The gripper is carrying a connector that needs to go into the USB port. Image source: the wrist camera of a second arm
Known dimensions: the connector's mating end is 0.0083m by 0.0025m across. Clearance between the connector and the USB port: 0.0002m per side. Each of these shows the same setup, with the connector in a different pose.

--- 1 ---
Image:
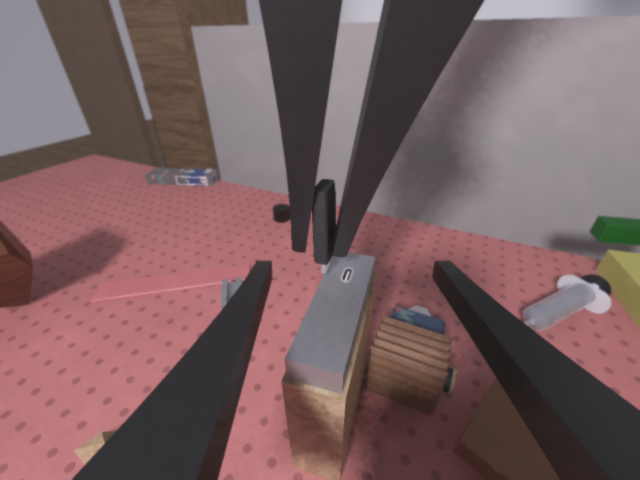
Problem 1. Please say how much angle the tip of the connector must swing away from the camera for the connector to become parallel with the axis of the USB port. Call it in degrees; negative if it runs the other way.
1
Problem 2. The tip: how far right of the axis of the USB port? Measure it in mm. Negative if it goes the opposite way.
-9.7

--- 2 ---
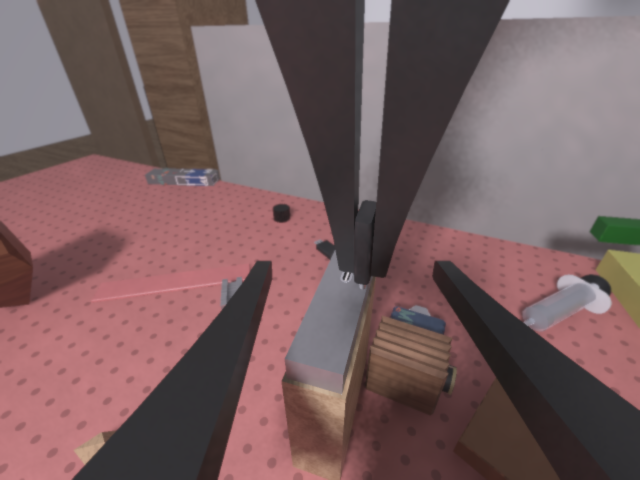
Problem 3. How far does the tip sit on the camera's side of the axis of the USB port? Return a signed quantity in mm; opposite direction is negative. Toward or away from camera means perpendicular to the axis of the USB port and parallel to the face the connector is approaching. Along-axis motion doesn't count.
5.1
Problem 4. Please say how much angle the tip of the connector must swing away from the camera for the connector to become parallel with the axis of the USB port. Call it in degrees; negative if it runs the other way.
-11
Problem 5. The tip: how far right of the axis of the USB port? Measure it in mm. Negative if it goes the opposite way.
7.6

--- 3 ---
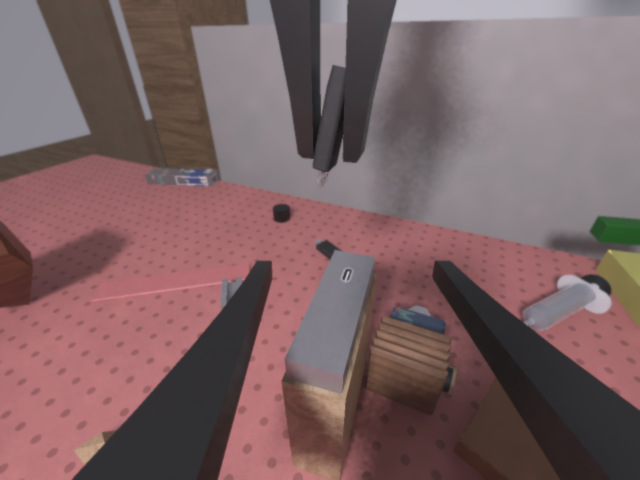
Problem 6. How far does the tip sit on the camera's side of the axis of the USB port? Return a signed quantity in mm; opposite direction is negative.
-1.2
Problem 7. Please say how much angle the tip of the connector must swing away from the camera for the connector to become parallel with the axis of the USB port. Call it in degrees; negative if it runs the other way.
4
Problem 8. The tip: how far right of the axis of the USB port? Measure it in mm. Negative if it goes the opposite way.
-11.4

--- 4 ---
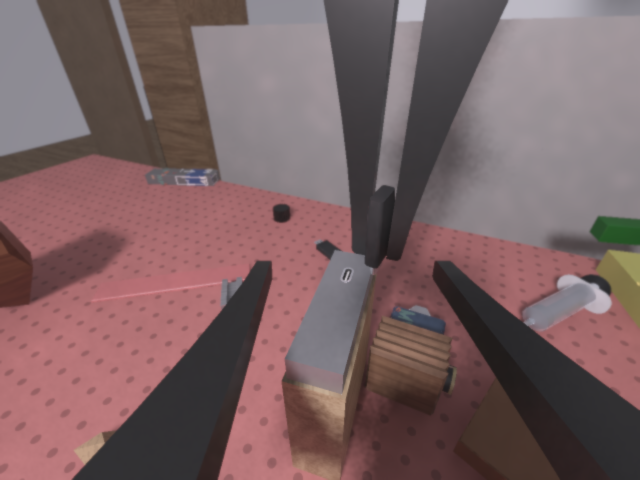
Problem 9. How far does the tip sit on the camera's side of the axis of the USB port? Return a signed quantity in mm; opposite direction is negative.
-3.3
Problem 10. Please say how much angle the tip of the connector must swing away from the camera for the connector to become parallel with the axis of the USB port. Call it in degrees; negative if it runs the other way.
-6
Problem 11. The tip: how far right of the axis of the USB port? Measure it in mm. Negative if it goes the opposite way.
12.6

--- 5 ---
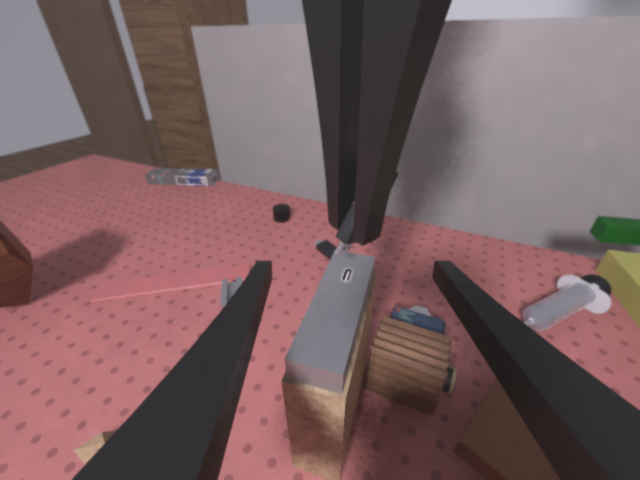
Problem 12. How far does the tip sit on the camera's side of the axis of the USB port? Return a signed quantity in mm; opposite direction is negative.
1.9
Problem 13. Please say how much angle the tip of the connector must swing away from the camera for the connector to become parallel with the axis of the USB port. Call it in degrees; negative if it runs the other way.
13
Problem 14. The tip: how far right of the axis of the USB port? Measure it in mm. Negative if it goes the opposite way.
-3.2

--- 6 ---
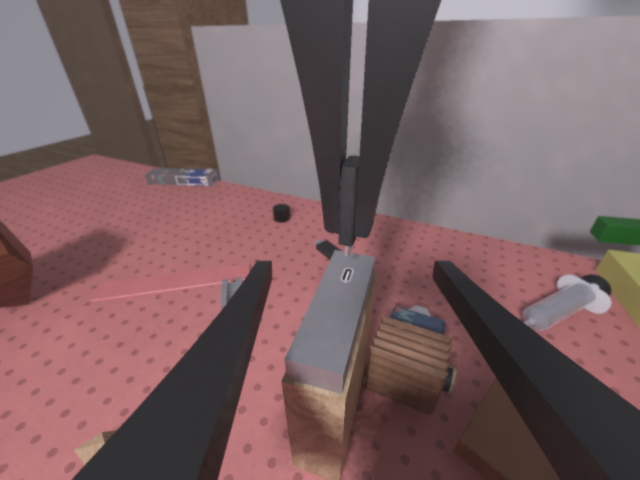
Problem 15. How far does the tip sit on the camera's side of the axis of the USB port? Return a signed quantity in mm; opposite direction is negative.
0.0
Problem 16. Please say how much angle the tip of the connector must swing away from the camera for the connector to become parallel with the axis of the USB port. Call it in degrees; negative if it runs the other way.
0
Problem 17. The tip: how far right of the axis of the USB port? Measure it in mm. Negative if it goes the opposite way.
0.0

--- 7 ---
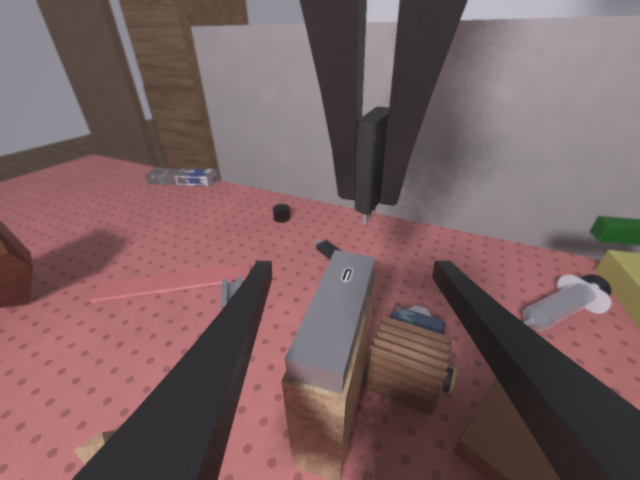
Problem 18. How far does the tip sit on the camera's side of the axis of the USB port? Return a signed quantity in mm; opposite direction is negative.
3.6
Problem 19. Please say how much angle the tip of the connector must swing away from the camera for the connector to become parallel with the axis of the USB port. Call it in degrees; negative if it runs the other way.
-10
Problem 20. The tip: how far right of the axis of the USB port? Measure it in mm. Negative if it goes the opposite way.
7.2

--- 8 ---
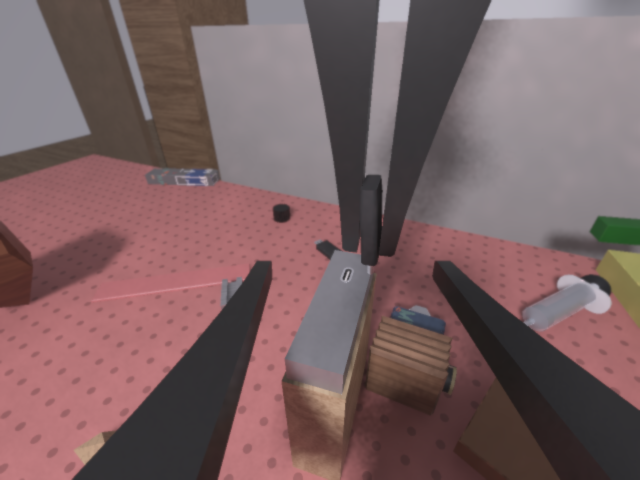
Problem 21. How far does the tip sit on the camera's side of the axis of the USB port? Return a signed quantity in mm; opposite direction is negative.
4.7
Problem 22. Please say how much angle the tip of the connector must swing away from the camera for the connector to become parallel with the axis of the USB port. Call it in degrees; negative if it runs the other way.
-3
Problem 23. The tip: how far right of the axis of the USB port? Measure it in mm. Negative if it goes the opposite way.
10.3
